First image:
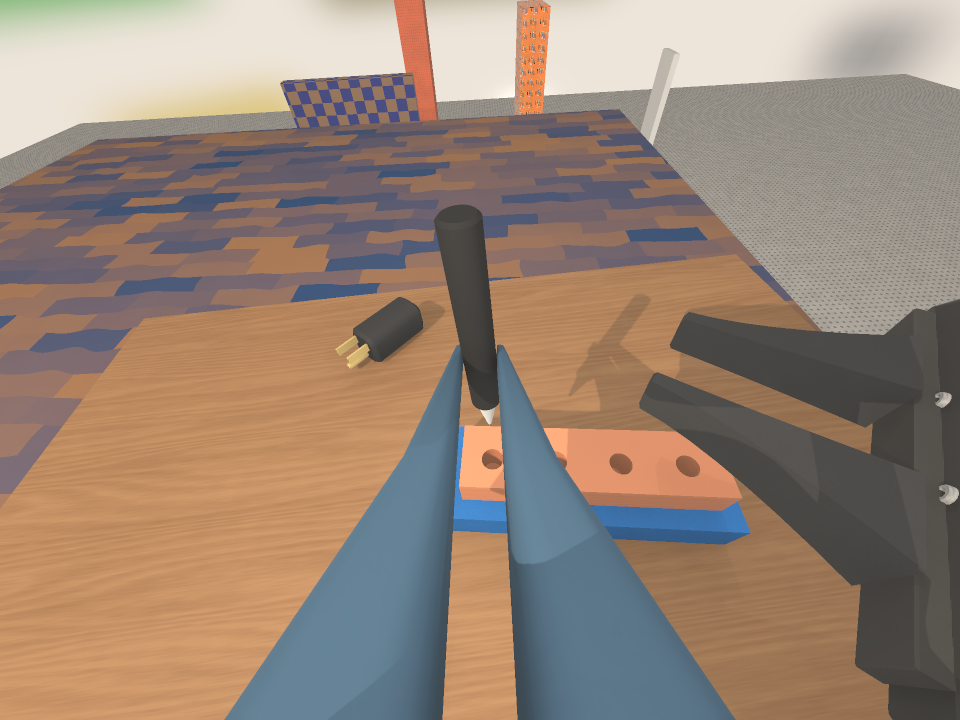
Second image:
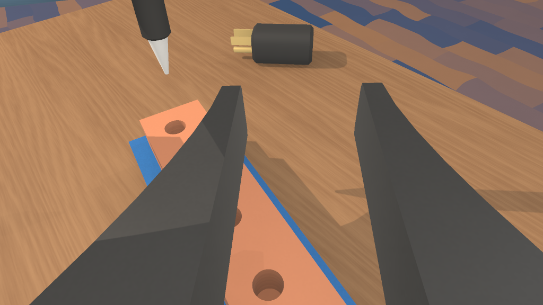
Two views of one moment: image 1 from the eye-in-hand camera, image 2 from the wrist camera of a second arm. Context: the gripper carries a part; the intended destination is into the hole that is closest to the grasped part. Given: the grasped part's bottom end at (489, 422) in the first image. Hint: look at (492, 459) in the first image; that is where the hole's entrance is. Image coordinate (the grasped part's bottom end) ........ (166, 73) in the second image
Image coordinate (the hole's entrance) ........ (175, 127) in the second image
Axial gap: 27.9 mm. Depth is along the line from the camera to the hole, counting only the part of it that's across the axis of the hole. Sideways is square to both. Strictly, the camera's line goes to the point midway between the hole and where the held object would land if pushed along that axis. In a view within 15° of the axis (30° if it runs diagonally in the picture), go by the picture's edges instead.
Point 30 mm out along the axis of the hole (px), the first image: (491, 427)
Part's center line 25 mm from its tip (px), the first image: (483, 385)
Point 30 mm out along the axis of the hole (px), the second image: (157, 72)
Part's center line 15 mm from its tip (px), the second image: (157, 38)
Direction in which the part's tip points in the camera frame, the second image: [0.02, 0.74, 0.67]
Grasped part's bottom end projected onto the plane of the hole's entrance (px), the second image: (181, 123)
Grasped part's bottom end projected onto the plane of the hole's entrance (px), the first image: (491, 452)
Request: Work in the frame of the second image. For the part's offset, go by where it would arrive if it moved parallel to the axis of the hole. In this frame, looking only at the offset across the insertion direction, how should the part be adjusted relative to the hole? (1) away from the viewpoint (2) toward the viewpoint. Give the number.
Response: 2
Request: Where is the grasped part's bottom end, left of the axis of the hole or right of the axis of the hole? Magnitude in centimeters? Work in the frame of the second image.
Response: 0.33 cm right
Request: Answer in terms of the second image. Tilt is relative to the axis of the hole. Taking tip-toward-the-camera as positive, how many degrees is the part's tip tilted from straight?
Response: 4 degrees
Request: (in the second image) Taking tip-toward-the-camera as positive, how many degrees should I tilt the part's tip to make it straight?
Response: -4 degrees
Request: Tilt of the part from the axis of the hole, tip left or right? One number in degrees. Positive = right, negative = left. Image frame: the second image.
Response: -2
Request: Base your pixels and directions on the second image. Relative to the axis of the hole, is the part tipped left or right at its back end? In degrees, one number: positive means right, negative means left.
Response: 2
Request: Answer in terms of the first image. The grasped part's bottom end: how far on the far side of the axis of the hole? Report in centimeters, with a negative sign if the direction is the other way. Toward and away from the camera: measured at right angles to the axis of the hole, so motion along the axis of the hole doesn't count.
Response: 0.35
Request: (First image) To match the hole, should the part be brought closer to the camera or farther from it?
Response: Closer
